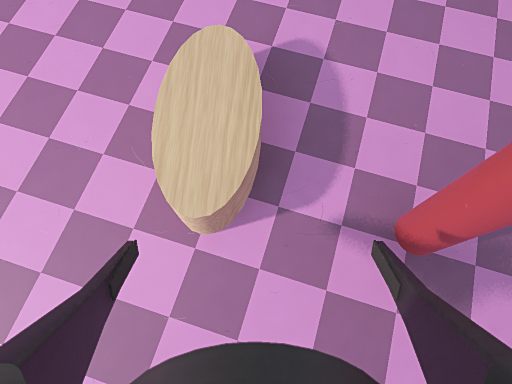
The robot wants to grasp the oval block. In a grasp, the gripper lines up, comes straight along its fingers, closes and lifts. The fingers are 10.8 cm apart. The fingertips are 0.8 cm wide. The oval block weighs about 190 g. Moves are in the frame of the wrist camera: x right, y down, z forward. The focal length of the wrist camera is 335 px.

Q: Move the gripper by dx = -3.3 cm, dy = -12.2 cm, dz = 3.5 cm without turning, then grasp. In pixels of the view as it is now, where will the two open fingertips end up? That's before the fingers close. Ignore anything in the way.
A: (100, 20) and (291, 21)

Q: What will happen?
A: The fingers miss it, and close on air.

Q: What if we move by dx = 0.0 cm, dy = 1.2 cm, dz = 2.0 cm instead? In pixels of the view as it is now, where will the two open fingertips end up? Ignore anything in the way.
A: (151, 264) and (358, 264)

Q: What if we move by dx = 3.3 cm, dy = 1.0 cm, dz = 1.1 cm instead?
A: (212, 262) and (430, 262)

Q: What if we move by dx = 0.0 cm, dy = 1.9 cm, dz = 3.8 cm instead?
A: (161, 268) and (349, 269)

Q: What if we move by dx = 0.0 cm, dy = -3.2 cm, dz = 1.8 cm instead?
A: (150, 178) and (360, 179)
